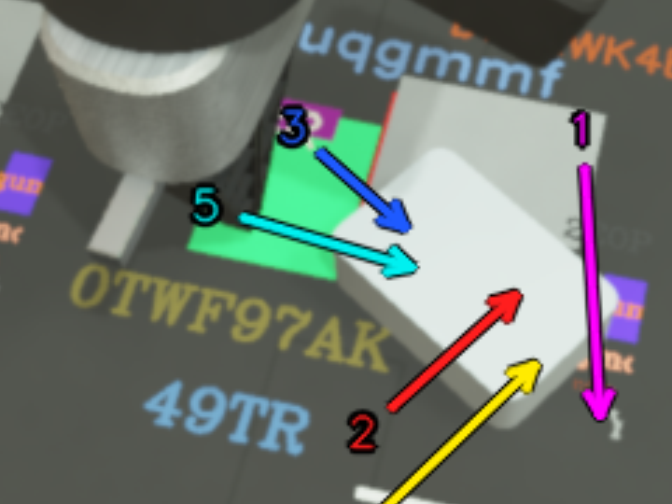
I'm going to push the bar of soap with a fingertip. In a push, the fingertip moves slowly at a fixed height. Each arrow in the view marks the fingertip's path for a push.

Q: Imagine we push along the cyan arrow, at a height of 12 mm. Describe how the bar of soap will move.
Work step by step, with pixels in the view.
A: The push goes from (243, 217) to (411, 267).
In the view, it goes mostly right.
The center of mass is at (471, 286).
The push's line passes through the center of mass.
Pushing right, through the center of mass, slides it with almost no turn.
Answer: It slides along with almost no turn.
